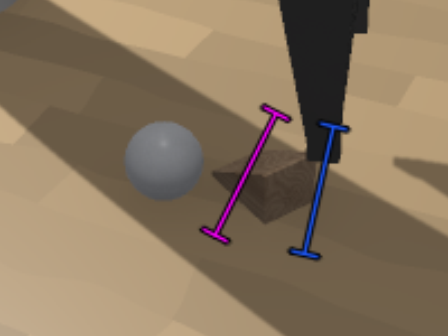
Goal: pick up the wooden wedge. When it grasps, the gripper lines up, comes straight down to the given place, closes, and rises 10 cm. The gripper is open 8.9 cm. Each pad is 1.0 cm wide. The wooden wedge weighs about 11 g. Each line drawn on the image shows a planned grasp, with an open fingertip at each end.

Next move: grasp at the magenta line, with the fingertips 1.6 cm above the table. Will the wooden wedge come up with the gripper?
No
